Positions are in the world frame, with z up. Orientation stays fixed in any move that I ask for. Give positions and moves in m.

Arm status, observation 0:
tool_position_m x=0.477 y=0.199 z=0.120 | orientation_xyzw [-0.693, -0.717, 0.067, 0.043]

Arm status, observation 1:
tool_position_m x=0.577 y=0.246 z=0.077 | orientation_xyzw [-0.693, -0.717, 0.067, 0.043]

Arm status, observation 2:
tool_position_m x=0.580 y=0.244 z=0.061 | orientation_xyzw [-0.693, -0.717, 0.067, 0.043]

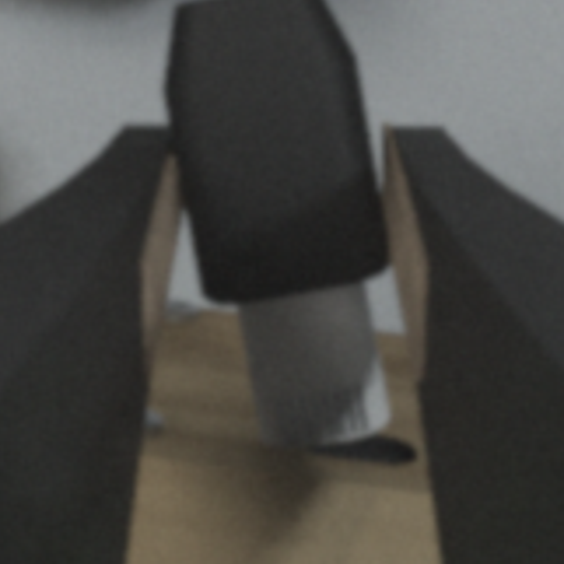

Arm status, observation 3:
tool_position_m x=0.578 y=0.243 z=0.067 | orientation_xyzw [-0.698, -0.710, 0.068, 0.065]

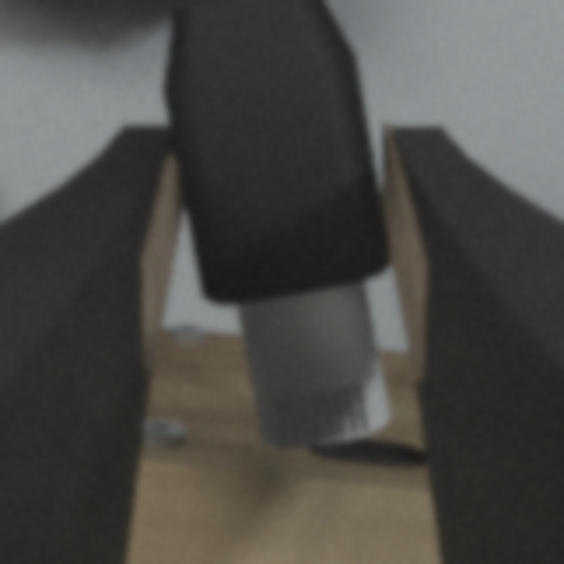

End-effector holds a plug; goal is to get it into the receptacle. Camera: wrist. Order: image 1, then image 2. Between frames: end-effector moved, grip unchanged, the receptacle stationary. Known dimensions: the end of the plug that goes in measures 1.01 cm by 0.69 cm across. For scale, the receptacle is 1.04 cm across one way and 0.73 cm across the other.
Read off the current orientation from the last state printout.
[-0.698, -0.710, 0.068, 0.065]

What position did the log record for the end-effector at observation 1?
x=0.577 y=0.246 z=0.077
